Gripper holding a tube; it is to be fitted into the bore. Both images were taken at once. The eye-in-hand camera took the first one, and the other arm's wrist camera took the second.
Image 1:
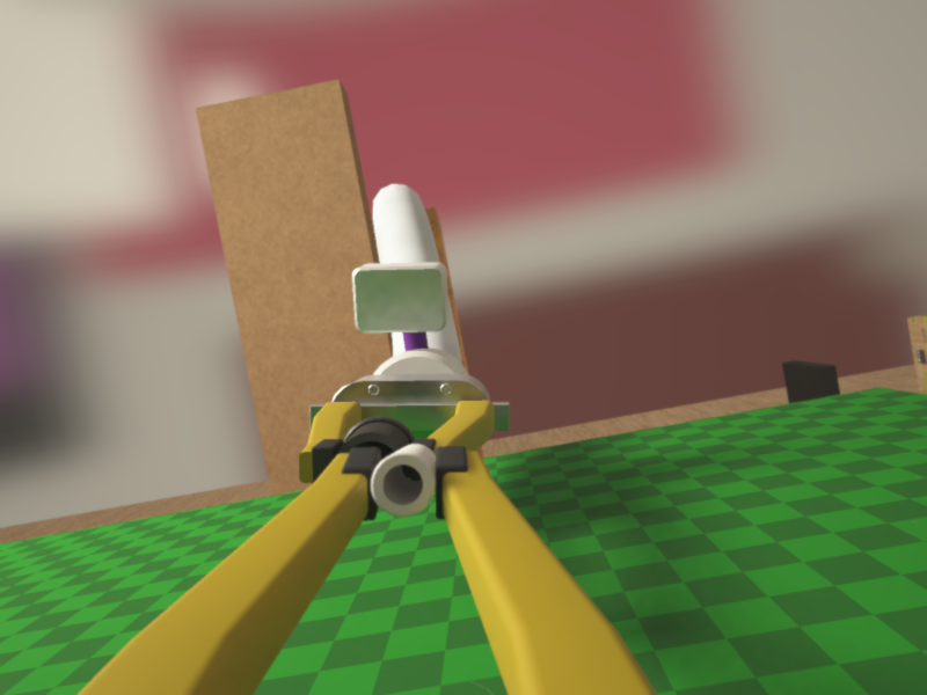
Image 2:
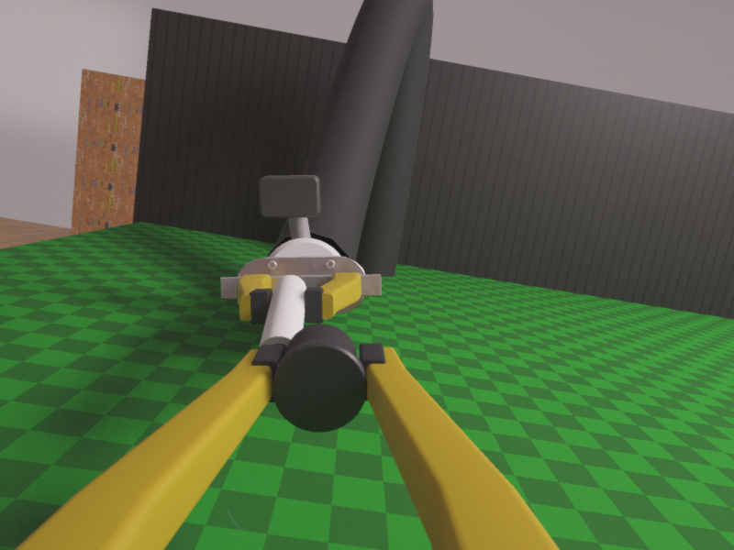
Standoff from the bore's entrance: 1.1 mm
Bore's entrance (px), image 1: (371, 469)
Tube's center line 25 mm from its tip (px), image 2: (284, 322)
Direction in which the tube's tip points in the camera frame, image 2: [0.08, 0.33, -0.94]
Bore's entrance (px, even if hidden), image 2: (321, 358)
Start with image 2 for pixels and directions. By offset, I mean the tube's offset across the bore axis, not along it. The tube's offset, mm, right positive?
-13.0 mm
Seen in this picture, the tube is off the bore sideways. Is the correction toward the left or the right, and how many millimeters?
Toward the right, 13.0 mm
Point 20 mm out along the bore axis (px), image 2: (321, 338)
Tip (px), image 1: (415, 466)
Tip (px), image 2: (279, 355)
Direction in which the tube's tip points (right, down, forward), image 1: [-0.03, 0.11, 0.99]
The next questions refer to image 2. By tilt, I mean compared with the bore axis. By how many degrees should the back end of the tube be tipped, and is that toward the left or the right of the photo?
2°, toward the right.
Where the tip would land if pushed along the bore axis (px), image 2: (278, 356)
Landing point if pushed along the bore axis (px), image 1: (415, 465)
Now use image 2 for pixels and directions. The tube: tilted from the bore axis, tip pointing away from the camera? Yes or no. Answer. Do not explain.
Yes
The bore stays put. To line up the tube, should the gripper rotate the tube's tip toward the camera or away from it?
Rotate the tip 8° toward the camera.
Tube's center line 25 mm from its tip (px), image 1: (411, 472)
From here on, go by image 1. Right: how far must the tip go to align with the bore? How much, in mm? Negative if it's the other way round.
-13.0
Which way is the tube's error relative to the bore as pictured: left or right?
Right
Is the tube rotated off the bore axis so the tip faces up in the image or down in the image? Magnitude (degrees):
8° down
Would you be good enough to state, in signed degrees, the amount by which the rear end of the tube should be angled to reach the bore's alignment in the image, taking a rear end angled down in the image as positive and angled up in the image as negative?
+8°
